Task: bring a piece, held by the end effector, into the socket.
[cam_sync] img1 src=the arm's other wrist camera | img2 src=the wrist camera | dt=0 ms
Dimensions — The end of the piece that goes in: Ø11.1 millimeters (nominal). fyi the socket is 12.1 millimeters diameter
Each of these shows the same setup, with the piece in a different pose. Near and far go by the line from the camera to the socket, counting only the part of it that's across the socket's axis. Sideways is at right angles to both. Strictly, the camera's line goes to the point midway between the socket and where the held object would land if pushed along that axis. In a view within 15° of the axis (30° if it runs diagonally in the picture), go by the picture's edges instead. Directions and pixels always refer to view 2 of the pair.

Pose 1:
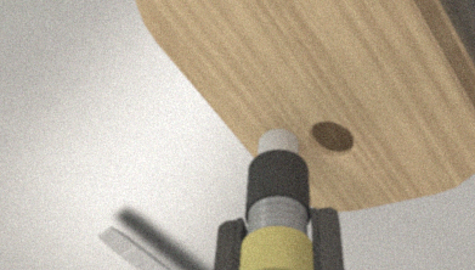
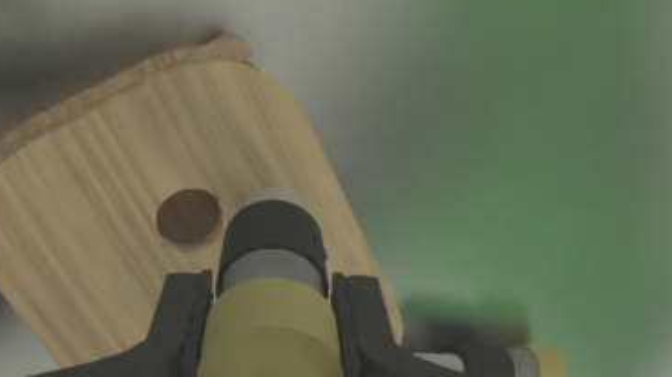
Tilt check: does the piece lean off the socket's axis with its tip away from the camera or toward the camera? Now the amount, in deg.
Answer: Away, 12°
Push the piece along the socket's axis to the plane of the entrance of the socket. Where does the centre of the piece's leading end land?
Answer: (268, 209)

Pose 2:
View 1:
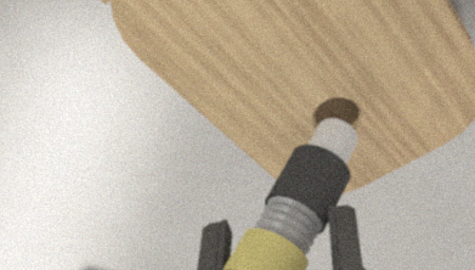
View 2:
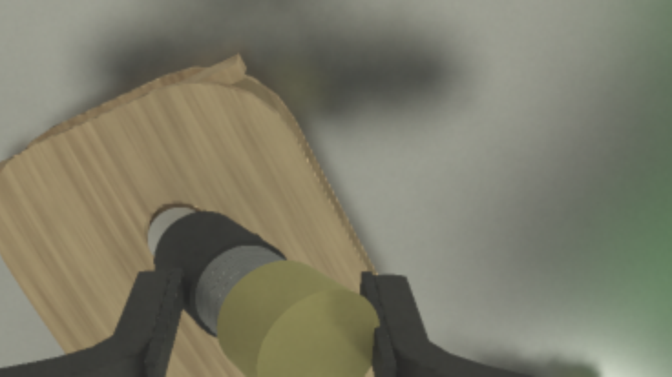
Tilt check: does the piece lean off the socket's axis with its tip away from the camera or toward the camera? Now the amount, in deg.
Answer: Away, 16°
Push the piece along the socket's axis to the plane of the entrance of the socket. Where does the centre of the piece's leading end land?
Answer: (180, 225)

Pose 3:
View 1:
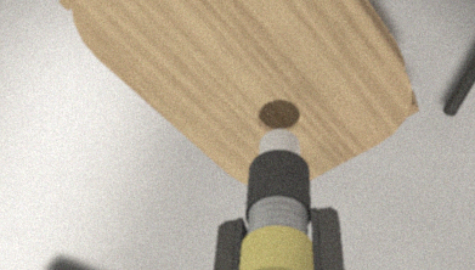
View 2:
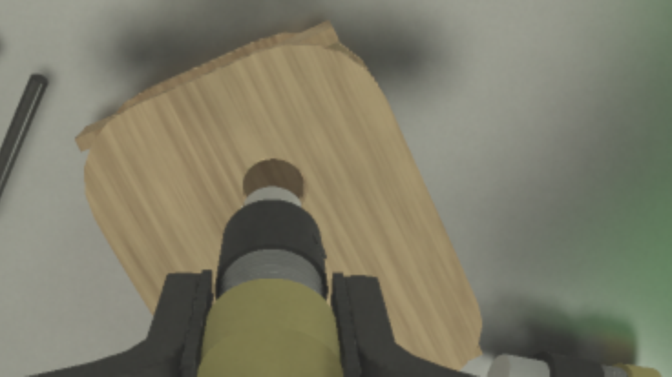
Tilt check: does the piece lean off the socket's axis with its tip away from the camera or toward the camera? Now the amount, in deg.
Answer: 0°
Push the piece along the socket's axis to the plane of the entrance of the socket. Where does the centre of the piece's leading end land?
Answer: (272, 188)
